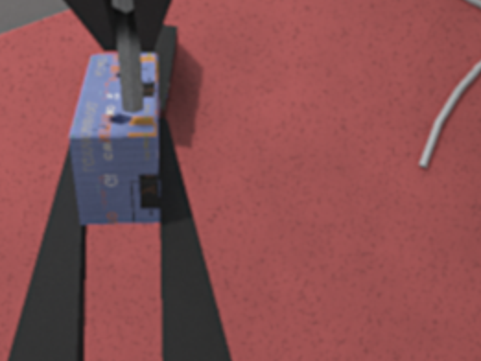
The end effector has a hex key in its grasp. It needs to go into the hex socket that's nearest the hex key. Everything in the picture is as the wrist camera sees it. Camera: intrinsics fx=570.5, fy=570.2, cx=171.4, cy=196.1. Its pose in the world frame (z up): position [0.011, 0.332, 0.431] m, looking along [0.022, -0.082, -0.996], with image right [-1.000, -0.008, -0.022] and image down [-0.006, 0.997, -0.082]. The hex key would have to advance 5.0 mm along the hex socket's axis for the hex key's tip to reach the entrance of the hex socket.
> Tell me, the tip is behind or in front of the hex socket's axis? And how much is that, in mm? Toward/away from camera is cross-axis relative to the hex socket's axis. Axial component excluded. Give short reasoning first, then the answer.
Tip at [133, 108], hex socket at [120, 118]
Gap along the axis ≈ 5.0 mm
Pushed straight in, it lands at [133, 123]
Its miss has a component of 5.7 px toward the viewer
Scale that way ≈ 1.47 px/mm
Offset = 5.7 / 1.47 = 3.9 mm
So: 3.9 mm in front
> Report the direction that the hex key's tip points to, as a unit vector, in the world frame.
[-0.01, 0.73, -0.68]
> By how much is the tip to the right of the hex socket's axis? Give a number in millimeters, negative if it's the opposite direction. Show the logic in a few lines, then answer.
Tip at [133, 108], hex socket at [120, 118]
Gap along the axis ≈ 5.0 mm
Pushed straight in, it lands at [133, 123]
Its miss has a component of 12.6 px to the right
Scale that way ≈ 3.22 px/mm
Offset = 12.6 / 3.22 = 3.9 mm
So: 3.9
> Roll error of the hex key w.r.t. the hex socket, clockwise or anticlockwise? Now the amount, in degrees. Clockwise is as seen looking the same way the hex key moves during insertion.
Unclear from this view: somewhere between 3° clockwise and 32° anticlockwise. A closer look or another angle would help.
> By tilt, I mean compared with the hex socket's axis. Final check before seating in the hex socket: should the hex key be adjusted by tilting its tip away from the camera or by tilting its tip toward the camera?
It should be adjusted by tilting its tip 3° toward the camera.
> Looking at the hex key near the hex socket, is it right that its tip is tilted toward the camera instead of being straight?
No
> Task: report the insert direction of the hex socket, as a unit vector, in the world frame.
[-0.01, 0.77, -0.64]
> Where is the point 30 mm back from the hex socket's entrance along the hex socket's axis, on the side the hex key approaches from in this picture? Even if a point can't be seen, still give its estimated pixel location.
[113, 23]
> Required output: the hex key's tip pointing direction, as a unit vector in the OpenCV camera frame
[0.02, 0.78, 0.62]
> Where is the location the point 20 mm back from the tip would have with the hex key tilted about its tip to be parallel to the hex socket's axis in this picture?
[129, 44]
